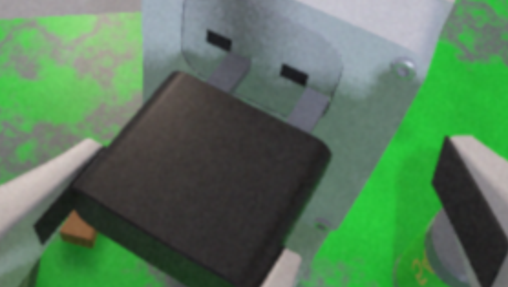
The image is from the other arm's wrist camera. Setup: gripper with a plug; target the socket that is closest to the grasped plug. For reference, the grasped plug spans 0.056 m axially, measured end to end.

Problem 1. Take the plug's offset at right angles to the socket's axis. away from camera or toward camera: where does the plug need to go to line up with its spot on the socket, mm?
away from camera, 2.7 mm
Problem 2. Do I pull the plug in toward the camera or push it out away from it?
Push it out away from the camera, 2.7 mm.
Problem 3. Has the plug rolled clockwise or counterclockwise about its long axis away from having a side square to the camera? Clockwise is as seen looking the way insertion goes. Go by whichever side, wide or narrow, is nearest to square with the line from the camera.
Counterclockwise
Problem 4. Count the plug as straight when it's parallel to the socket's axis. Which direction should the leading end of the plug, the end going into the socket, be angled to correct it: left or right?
left
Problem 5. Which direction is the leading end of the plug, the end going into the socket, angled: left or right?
right
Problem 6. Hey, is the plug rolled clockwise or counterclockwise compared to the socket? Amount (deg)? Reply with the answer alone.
1 degree counterclockwise
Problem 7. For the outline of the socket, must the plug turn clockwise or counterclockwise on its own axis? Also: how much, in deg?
1 degree clockwise
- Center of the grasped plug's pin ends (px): [278, 77]
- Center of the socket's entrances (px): [255, 57]
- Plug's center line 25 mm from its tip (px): [230, 147]
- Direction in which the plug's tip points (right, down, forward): [0.54, -0.59, 0.60]
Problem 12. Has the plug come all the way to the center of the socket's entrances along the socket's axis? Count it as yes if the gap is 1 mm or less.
No
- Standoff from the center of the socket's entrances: 3.6 mm
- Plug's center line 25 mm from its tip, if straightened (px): [234, 149]
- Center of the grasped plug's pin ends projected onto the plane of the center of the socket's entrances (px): [284, 68]
